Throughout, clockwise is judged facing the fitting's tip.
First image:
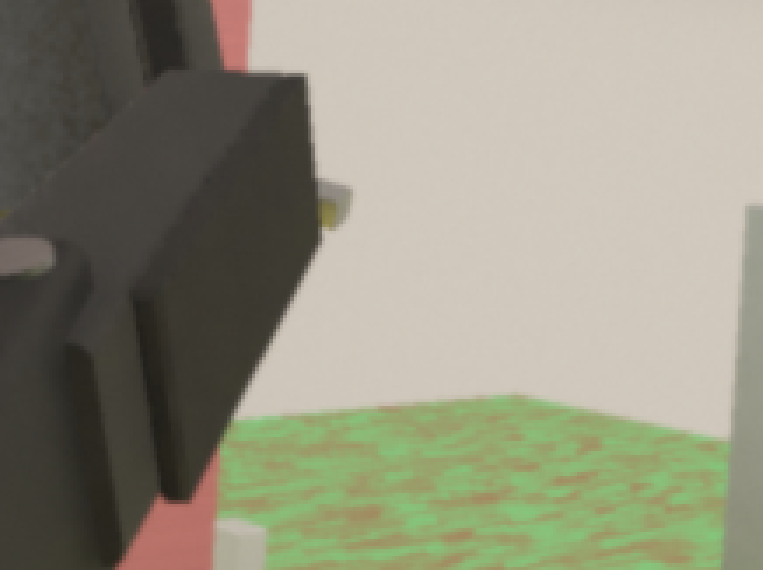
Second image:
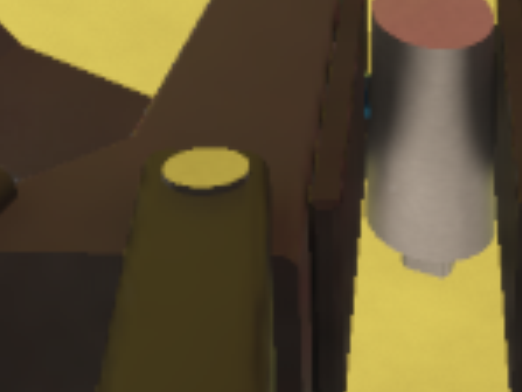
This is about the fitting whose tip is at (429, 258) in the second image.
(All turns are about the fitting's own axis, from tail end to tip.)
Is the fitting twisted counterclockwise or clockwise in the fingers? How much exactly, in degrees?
17° counterclockwise

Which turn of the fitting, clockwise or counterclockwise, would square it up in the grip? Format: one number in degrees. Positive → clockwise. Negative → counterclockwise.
17

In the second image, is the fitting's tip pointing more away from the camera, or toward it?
away
